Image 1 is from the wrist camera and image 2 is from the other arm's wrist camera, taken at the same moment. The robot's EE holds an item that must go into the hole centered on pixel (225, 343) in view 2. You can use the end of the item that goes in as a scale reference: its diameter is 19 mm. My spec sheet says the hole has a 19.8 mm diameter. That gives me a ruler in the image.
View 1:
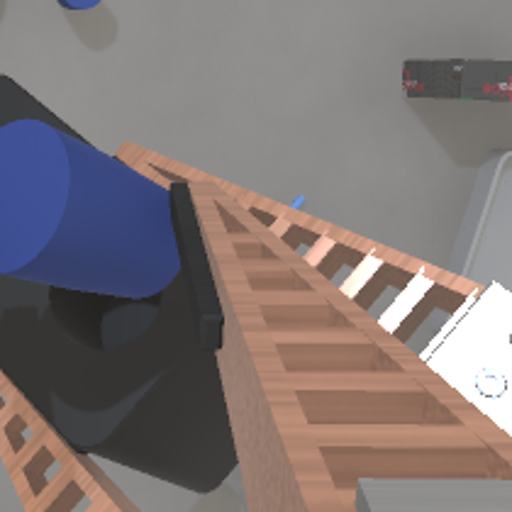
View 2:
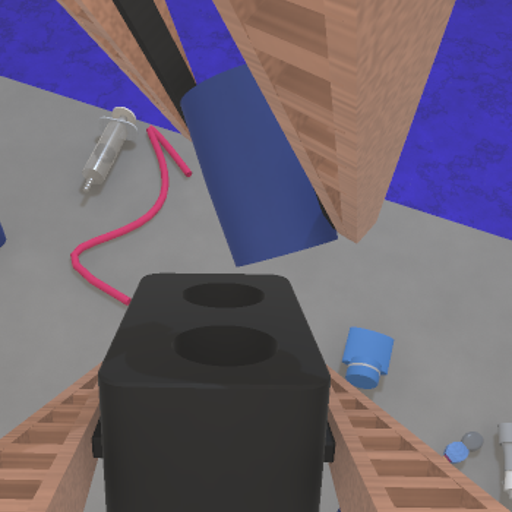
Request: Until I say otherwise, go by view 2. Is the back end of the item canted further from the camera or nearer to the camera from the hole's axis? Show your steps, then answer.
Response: If it were straight, the item would be seen about 77° from end-on
It's seen about 89° from end-on
Its back end leans 89 - 77 = 12° further from the camera, so its leading end points nearer to the camera
So: Further
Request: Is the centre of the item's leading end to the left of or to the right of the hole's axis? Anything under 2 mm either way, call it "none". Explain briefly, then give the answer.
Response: Leading end at (286, 253), hole at (225, 343)
Gap along the axis ≈ 19.2 mm
Pushed straight in, it lands at (280, 362)
Its miss has a component of 55.7 px to the right
Scale that way ≈ 5.62 px/mm
Offset = 55.7 / 5.62 = 9.9 mm
So: Right
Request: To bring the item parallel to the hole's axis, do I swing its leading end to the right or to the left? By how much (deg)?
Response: 17 degrees left
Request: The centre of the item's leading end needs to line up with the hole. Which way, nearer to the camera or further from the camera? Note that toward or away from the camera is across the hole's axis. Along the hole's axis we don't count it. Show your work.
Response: View 2: leading end at (286, 253), hole at (225, 343)
View 1: leading end at (141, 240), hole at (104, 289)
Let g be the gap along the axis, d the offset away from view 2's camera, and s the offset to the right in view 2
s ≈ 9.9 mm
In view 2 it looks 14.8 mm out along the axis: 0.92 g + 0.38 d - 0.02 s = 14.8
In view 1 it looks 0.1 mm out along the axis: 0.41 g + 0.9 d - 0.12 s = 0.1
Solving: g = 19.4 mm, d = -7.4 mm
So: Further
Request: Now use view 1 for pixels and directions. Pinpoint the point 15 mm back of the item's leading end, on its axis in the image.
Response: (73, 216)
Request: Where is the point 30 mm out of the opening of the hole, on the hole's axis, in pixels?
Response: (35, 232)
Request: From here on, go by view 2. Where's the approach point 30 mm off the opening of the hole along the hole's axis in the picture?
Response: (228, 178)
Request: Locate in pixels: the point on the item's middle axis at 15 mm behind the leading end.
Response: (261, 161)
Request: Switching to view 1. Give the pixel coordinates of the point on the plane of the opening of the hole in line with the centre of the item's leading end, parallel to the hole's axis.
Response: (176, 276)
